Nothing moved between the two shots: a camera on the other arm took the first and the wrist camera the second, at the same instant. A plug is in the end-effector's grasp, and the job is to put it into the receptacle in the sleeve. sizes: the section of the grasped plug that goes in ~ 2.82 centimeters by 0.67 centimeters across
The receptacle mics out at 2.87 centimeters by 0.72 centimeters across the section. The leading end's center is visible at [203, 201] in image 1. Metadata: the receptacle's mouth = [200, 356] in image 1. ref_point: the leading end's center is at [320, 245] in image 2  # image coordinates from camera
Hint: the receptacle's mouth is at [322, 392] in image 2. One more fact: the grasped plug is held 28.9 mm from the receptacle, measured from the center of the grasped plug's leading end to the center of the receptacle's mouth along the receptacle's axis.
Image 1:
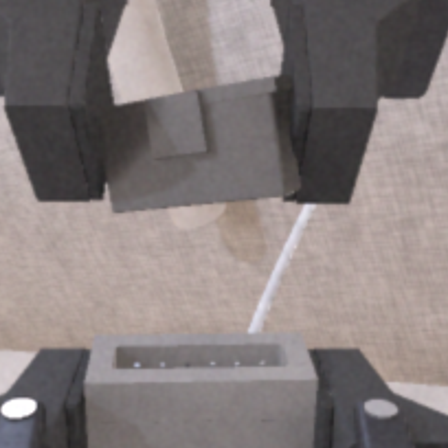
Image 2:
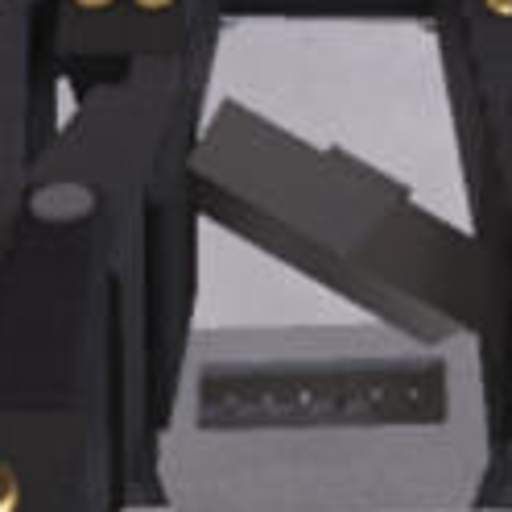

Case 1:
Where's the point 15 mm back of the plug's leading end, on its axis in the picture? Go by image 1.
[186, 98]
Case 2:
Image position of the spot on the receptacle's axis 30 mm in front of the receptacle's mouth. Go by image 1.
[200, 183]
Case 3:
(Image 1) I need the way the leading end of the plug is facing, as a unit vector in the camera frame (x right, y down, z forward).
[0.16, 0.98, 0.13]
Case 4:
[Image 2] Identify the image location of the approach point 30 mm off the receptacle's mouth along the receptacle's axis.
[323, 297]
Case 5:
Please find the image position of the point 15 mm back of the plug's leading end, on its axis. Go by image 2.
[348, 214]
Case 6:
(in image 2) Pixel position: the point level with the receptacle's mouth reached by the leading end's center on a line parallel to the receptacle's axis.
[320, 343]
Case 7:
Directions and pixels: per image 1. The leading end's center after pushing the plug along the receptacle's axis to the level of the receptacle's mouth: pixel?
[202, 374]
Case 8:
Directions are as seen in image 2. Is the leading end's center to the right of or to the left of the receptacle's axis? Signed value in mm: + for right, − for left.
-0.3
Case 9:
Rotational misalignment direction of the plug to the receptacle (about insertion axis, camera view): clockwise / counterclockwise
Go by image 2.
clockwise
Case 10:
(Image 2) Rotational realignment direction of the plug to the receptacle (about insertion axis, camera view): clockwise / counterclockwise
counterclockwise
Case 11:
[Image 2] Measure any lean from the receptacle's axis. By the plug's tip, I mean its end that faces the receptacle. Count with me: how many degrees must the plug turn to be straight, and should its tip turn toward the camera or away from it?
11 degrees, toward the camera.
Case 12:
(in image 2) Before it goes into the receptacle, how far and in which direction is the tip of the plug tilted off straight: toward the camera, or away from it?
11° away from the camera
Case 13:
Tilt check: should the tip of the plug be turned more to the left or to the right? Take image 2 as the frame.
right
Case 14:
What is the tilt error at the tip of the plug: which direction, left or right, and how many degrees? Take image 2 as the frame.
Left, 9°
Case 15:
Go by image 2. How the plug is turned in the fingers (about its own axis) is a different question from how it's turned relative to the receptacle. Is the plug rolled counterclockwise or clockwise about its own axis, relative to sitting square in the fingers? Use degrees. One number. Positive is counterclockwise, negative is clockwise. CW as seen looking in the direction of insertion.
-25
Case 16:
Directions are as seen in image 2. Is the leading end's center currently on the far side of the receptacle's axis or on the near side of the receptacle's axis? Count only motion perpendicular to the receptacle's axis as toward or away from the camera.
far side
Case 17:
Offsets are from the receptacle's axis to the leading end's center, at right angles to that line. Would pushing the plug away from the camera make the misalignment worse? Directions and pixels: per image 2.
Yes
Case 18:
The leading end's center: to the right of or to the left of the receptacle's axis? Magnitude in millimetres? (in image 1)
right, 0.4 mm
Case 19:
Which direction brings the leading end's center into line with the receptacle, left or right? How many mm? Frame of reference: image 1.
left, 0.4 mm
